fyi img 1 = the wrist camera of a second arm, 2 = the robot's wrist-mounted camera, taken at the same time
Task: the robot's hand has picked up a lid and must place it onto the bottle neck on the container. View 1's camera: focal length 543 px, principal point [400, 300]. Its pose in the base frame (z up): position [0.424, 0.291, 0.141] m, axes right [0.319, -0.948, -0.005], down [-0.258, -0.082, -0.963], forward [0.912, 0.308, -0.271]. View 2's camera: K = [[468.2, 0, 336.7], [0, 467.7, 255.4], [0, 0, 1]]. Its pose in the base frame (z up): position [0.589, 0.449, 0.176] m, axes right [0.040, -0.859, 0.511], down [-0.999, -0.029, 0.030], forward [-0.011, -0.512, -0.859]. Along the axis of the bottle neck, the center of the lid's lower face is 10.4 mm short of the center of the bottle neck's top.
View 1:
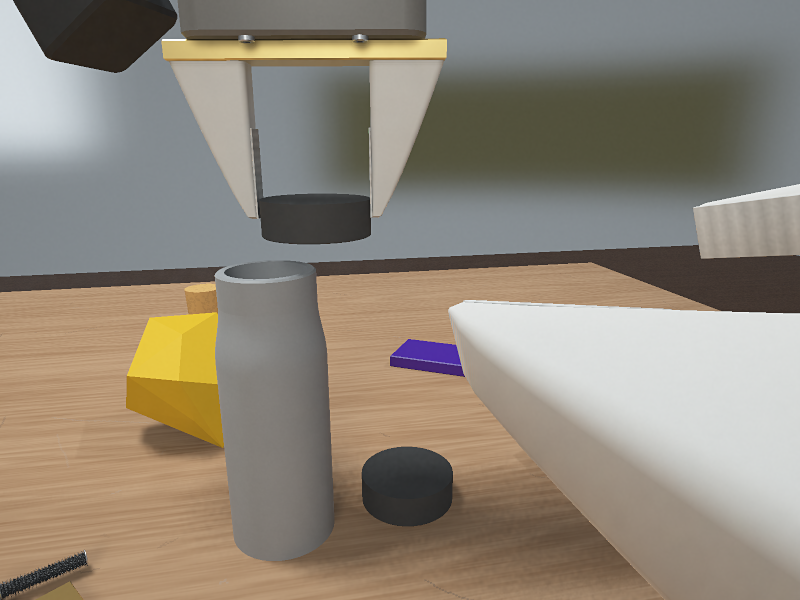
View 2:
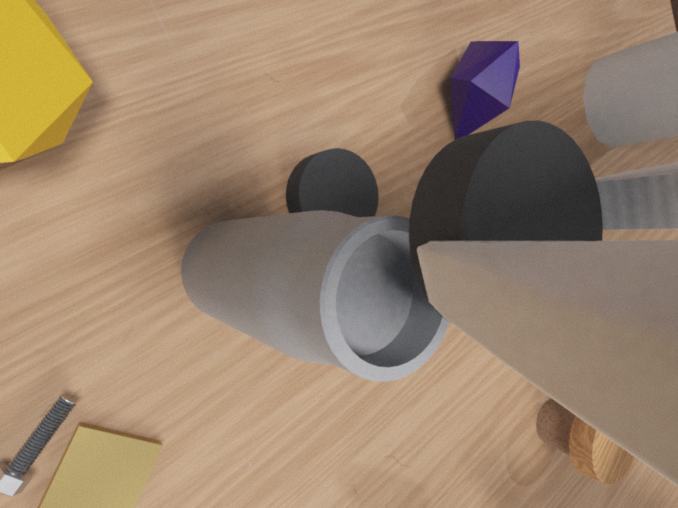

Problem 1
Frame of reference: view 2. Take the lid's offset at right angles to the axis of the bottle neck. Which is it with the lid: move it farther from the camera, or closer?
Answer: Move it closer to the camera, 12.3 mm.
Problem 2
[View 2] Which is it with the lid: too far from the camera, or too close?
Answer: Too far from the camera, 12.3 mm.
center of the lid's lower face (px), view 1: [317, 234]
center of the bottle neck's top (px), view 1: [266, 269]
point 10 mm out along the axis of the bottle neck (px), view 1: [264, 240]
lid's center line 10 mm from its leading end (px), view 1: [316, 206]
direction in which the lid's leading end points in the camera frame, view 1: [0.00, 0.96, 0.28]
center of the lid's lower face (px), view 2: [483, 232]
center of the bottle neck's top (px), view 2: [394, 298]
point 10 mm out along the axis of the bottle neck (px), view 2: [428, 304]
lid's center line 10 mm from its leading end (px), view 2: [527, 232]
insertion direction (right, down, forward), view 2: [-0.51, -0.03, 0.86]
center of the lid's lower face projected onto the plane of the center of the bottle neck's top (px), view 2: [445, 233]
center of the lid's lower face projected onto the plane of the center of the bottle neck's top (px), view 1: [318, 264]
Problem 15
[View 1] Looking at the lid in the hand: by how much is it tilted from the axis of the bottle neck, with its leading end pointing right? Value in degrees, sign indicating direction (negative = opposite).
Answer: -0.2
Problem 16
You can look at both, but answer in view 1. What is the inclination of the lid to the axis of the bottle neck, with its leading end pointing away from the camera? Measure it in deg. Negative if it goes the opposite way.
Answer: 0.5
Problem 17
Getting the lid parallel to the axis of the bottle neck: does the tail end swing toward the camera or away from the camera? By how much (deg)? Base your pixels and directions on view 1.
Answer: away, 0.5°
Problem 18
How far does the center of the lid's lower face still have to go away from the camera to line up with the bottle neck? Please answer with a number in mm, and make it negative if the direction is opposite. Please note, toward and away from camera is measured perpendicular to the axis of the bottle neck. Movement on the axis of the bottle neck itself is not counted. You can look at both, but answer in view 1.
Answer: -5.5
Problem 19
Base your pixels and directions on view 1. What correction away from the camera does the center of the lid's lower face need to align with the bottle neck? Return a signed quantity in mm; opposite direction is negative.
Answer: -5.5
